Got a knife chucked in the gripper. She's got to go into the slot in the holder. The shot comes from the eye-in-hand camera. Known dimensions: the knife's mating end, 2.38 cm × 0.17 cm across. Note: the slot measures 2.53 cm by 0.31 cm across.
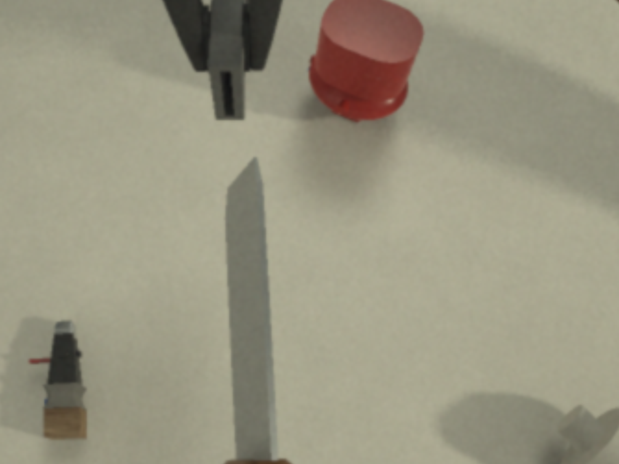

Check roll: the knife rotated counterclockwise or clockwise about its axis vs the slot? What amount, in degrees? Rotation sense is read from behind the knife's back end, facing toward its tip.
clockwise, 21°
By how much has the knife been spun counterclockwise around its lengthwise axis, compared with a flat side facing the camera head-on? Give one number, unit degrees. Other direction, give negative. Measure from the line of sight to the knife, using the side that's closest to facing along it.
-21
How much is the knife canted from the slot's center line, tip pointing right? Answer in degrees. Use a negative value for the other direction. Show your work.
Tip at (241, 173)
50 mm back along its center line: (250, 368)
If it were straight, that would be at (240, 368)
The difference has a component of 11.0 px right
At about 4.2 px/mm, that's 11.0 / 4.2 = 2.6 mm
Its back end leans asin(2.6 / 50) = 3° that way, so its tip points left
So: -3
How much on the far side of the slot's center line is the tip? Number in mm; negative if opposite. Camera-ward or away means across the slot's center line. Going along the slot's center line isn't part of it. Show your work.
Tip at (241, 173), slot at (227, 95)
Gap along the axis ≈ 29.5 mm
Pushed straight in, it lands at (242, 77)
Its miss has a component of 17.5 px towards the camera
Scale that way ≈ 1.85 px/mm
Offset = 17.5 / 1.85 = 9.5 mm
So: -9.5
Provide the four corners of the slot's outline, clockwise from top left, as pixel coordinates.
(219, 71), (231, 71), (234, 116), (224, 116)
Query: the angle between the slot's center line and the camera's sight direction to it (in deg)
59°
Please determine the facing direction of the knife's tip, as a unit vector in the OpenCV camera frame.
[-0.05, -0.99, 0.12]
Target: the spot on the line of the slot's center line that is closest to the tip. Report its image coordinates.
(225, 187)
